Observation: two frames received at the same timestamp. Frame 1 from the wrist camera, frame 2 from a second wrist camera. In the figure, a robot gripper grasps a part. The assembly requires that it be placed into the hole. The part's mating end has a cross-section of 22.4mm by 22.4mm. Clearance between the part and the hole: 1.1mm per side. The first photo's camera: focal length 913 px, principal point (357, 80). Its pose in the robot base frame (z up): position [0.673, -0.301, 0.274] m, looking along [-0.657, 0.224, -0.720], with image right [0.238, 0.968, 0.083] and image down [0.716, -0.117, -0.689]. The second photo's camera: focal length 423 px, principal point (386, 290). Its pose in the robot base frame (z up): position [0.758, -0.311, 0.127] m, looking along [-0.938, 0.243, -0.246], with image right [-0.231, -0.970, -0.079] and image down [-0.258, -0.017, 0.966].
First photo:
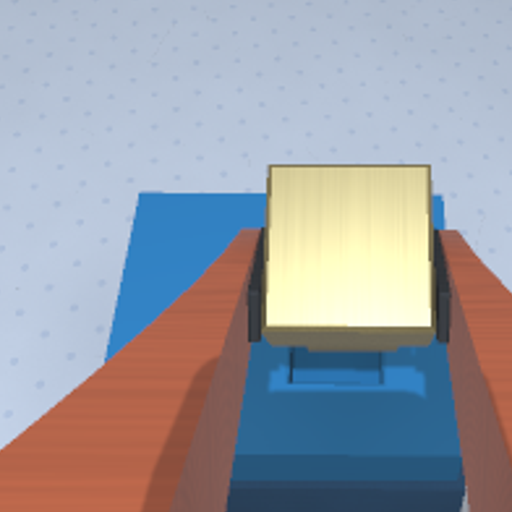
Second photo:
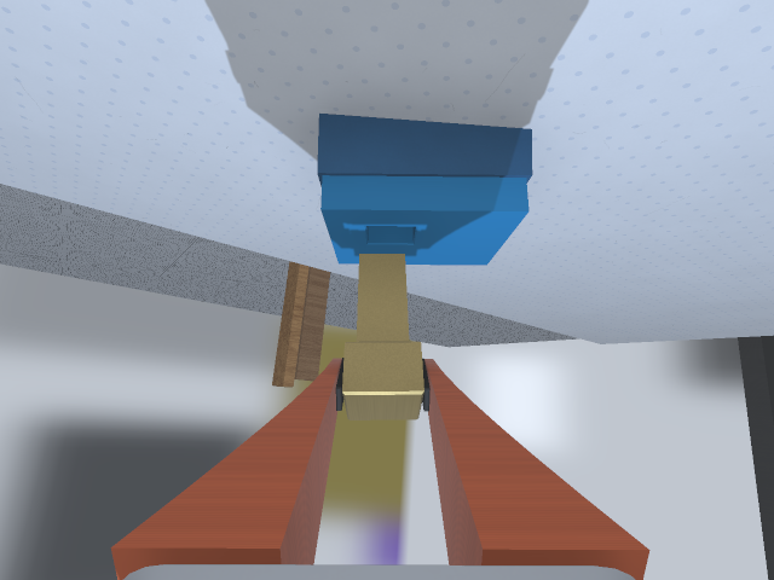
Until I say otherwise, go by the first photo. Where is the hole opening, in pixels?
(336, 338)
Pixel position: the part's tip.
(353, 307)
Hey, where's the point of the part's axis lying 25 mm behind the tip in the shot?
(351, 290)
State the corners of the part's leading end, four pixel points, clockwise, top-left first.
(315, 268), (391, 268), (392, 347), (313, 347)
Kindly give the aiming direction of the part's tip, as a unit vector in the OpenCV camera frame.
[0.01, 0.38, 0.92]
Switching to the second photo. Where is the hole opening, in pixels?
(390, 236)
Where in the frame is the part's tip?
(382, 266)
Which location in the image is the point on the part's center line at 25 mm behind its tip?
(382, 307)
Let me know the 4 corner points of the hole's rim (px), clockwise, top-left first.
(366, 226), (416, 227), (412, 244), (368, 244)
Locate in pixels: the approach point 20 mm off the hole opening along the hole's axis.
(390, 272)
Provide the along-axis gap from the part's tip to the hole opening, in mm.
16 mm
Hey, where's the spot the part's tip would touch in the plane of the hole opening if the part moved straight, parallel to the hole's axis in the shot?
(382, 236)
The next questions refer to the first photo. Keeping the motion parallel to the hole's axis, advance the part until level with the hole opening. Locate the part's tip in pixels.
(352, 338)
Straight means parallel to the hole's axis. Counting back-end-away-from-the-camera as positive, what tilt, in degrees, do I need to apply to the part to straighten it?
21 degrees
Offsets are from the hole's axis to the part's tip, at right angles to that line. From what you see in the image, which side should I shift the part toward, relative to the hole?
The left
